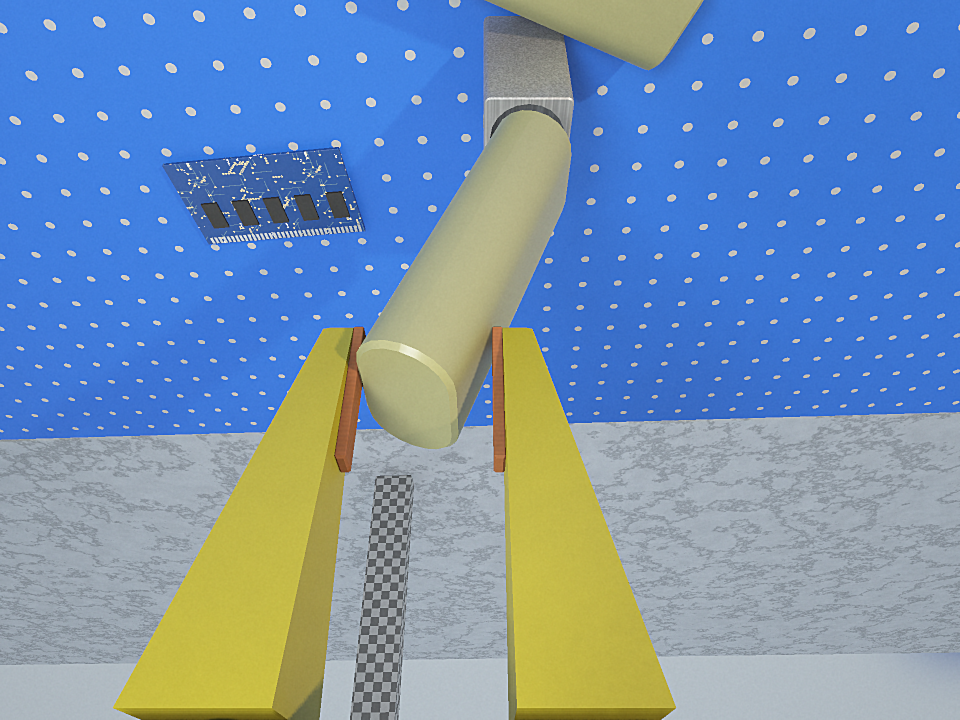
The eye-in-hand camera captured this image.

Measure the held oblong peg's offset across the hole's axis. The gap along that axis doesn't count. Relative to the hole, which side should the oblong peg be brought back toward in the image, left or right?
Left

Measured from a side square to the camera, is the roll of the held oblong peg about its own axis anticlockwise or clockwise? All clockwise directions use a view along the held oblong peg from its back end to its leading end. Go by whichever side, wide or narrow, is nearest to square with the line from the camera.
anticlockwise

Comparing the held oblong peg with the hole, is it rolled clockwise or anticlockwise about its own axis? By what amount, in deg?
0°

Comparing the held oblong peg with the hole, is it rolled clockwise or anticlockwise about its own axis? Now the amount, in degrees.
0°

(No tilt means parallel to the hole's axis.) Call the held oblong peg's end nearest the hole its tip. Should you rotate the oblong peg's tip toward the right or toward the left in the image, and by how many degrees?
Toward the left, 20°

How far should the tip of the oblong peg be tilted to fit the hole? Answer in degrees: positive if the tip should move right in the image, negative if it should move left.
-20°

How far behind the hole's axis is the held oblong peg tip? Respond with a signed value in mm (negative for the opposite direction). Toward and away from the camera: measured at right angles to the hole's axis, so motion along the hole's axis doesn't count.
-10

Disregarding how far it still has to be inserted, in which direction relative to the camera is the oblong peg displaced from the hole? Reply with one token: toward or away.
toward

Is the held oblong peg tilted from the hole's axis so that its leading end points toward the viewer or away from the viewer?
away

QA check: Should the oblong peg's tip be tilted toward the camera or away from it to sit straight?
The tip should be tilted 3° toward the camera.

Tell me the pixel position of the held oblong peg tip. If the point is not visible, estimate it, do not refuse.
[531, 168]

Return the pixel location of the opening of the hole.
[525, 159]

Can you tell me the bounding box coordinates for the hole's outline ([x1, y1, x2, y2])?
[489, 104, 563, 205]

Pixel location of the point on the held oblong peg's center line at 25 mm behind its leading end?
[503, 221]

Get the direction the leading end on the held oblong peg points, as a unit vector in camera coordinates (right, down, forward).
[0.35, -0.74, 0.57]

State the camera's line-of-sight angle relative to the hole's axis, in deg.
36°

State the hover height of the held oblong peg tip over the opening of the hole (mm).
18 mm

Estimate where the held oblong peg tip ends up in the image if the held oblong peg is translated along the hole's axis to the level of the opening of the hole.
[529, 132]

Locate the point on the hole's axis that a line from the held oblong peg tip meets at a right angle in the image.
[528, 195]
